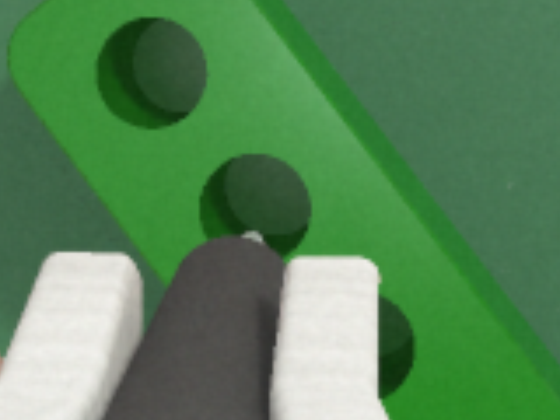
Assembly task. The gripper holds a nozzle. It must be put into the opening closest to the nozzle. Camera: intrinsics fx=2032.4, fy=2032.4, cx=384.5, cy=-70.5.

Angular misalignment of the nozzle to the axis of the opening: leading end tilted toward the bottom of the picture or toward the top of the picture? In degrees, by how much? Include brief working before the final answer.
Leading end at (252, 240)
50 mm back along its center line: (196, 406)
If it were straight, that would be at (167, 355)
The difference has a component of 51.8 px toward the bottom of the picture
At about 17.66 px/mm, that's 51.8 / 17.66 = 2.9 mm
Its tail end leans asin(2.9 / 50) = 3° that way, so its leading end points toward the top of the picture
Answer: up, 3°
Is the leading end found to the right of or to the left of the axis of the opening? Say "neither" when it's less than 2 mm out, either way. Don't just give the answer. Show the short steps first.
Leading end at (252, 240), opening at (254, 209)
Gap along the axis ≈ 9.5 mm
Pushed straight in, it lands at (262, 226)
Its miss has a component of 8.0 px to the right
Scale that way ≈ 11.58 px/mm
Offset = 8.0 / 11.58 = 0.7 mm
Answer: neither
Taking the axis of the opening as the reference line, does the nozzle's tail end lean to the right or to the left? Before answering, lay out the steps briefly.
Leading end at (252, 240)
50 mm back along its center line: (196, 406)
If it were straight, that would be at (167, 355)
The difference has a component of 29.6 px to the right
At about 17.52 px/mm, that's 29.6 / 17.52 = 1.7 mm
Its tail end leans asin(1.7 / 50) = 2° that way, so its leading end points to the left
Answer: right
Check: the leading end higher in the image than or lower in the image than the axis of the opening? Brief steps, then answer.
Leading end at (252, 240), opening at (254, 209)
Gap along the axis ≈ 9.5 mm
Pushed straight in, it lands at (262, 226)
Its miss has a component of 16.7 px toward the bottom of the picture
Scale that way ≈ 11.65 px/mm
Offset = 16.7 / 11.65 = 1.4 mm
Answer: lower
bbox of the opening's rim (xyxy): [198, 153, 311, 266]
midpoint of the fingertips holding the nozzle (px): (213, 330)
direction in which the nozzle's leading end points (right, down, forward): [0.00, -0.04, 1.00]
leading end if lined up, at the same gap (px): (243, 223)
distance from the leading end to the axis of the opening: 1.6 mm
